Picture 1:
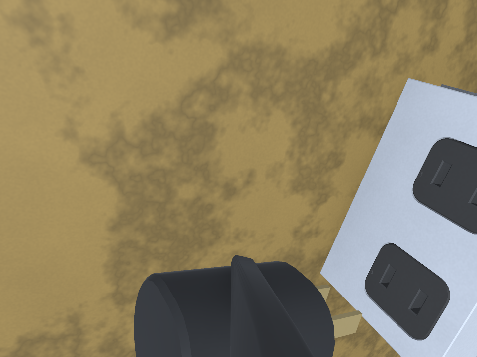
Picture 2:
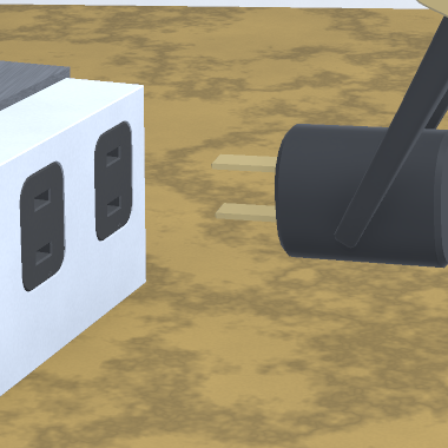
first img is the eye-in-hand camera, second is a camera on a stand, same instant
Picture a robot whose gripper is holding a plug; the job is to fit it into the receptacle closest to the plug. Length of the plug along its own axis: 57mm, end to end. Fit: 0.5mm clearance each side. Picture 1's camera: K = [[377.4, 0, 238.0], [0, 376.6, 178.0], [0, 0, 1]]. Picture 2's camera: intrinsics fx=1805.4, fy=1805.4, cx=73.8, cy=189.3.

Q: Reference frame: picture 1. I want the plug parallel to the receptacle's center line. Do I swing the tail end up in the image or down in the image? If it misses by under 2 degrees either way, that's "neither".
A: up
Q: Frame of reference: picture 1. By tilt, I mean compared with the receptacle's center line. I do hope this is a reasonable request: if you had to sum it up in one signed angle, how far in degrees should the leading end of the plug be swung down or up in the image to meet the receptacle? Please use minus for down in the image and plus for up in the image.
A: -3.7°
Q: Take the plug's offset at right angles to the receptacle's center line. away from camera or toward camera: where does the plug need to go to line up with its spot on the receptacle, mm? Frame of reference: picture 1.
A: toward camera, 3 mm
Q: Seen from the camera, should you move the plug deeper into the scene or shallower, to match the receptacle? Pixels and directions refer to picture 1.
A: Shallower
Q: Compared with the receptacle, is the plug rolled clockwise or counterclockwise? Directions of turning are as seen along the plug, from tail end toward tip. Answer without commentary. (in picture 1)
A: counterclockwise
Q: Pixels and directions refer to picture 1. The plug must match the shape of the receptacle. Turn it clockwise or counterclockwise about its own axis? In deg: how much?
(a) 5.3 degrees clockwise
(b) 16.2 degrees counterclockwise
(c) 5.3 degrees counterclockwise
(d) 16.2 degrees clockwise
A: a
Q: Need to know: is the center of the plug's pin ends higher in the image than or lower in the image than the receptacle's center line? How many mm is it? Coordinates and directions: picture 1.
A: lower, 4 mm
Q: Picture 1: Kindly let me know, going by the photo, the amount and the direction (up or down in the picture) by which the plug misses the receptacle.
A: Down, 4 mm
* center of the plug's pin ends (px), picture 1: [341, 307]
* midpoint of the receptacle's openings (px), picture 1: [402, 288]
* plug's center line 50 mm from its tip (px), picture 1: [183, 339]
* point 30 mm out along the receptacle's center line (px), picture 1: [335, 294]
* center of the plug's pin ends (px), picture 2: [216, 186]
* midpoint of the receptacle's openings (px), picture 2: [114, 181]
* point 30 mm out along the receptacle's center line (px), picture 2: [228, 194]
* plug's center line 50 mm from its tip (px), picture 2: [422, 197]
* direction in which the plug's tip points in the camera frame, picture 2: [-0.92, -0.05, 0.40]
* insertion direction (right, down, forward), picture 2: [-0.90, -0.11, 0.43]
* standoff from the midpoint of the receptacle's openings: 25 mm
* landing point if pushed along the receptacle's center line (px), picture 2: [122, 175]
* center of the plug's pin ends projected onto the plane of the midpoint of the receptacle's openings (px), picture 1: [395, 301]
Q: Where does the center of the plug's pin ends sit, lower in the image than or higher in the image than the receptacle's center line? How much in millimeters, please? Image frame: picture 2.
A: higher, 2 mm
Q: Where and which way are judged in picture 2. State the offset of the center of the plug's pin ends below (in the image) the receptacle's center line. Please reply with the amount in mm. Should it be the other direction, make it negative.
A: -2
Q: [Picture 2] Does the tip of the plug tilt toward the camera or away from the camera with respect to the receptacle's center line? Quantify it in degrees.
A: toward, 1.8 degrees
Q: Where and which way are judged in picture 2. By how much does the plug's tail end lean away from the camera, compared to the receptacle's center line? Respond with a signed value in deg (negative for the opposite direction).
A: 1.8
